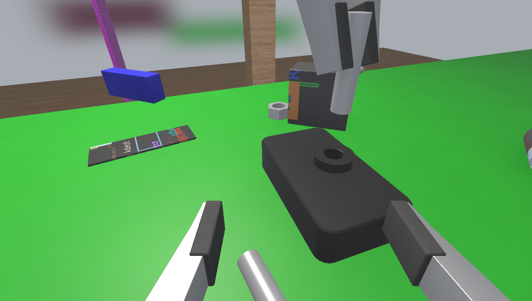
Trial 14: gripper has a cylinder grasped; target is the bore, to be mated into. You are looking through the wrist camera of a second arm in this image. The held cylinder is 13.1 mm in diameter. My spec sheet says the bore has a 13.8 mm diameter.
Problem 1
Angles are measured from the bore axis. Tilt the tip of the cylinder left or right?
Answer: Right
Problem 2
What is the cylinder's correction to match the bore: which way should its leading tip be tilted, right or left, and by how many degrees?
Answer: Right, 2 degrees
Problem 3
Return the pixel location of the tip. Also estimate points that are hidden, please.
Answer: [340, 110]
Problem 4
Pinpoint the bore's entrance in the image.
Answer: [333, 153]
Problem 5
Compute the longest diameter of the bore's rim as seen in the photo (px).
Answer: 20 px
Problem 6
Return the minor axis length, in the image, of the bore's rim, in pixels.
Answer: 10 px
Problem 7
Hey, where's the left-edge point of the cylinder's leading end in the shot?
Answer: [330, 109]
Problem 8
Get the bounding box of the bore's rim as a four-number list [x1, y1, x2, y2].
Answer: [324, 148, 343, 158]
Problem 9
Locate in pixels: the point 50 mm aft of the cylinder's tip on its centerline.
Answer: [356, 23]
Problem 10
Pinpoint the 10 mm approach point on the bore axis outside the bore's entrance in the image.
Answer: [335, 141]
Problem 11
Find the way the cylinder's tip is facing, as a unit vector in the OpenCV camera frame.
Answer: [-0.01, 0.83, 0.55]
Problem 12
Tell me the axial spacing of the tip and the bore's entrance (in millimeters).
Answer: 32.8 mm
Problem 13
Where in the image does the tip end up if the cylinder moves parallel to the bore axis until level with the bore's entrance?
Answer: [333, 153]
